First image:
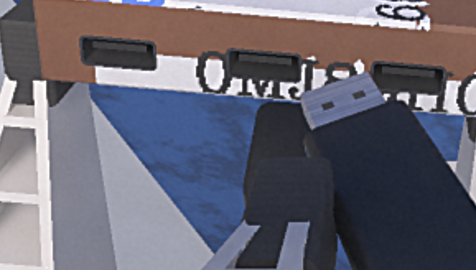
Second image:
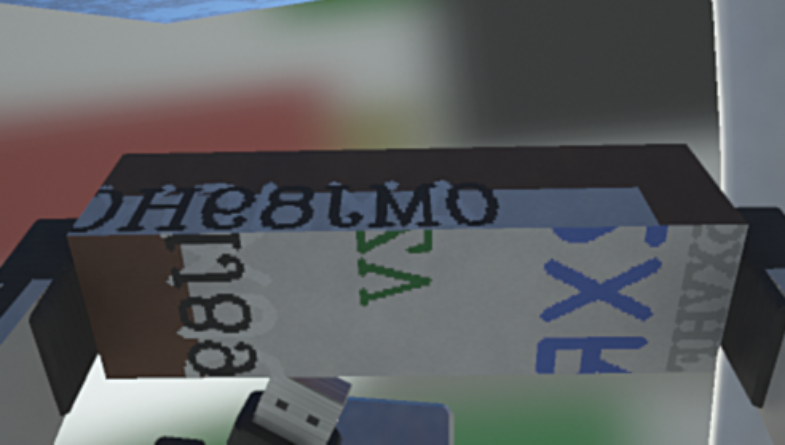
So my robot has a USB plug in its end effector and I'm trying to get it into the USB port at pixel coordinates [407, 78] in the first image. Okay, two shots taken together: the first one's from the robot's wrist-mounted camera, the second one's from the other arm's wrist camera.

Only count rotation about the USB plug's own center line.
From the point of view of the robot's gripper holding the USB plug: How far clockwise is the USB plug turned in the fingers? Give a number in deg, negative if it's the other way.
-7

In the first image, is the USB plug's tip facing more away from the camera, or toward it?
away

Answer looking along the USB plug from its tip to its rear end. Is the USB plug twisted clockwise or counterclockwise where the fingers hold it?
clockwise
